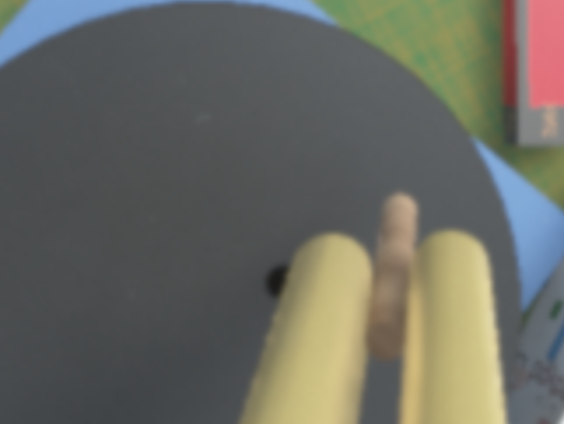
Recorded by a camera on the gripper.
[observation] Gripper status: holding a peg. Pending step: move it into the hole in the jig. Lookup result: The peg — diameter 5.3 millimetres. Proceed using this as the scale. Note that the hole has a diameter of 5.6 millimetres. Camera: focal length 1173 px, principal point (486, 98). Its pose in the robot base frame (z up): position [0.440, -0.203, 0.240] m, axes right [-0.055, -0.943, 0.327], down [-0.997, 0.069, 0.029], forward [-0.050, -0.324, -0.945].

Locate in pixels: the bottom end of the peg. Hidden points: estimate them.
(399, 210)
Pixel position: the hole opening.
(283, 283)
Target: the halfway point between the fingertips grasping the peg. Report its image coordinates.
(391, 286)
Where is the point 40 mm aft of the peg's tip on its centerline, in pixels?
(389, 312)
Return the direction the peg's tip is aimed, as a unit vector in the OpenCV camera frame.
[-0.04, -0.23, 0.97]
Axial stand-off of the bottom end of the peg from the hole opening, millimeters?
Unclear from nearly end-on: roughly 0 to 22 mm. A side view would settle it.
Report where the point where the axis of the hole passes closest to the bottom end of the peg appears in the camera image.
(299, 301)
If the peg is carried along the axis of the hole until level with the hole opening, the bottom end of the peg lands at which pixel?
(375, 199)
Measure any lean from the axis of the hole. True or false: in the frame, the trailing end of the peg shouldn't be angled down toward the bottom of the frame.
True
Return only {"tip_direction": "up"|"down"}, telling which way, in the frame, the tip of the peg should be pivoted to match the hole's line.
{"tip_direction": "down"}
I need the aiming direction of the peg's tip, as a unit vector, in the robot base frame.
[0.18, -0.29, -0.94]
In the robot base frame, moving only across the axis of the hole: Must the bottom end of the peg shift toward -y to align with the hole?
no
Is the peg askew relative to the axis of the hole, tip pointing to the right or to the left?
right
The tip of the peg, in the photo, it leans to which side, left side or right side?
right
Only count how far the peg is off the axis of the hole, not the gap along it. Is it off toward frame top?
Yes
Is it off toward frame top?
Yes
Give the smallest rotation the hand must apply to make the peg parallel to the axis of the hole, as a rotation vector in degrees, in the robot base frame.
[17, 11, 0]
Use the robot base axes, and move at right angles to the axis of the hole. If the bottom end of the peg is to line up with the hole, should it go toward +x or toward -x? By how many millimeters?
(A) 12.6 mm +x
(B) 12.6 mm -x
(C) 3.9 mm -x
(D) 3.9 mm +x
B
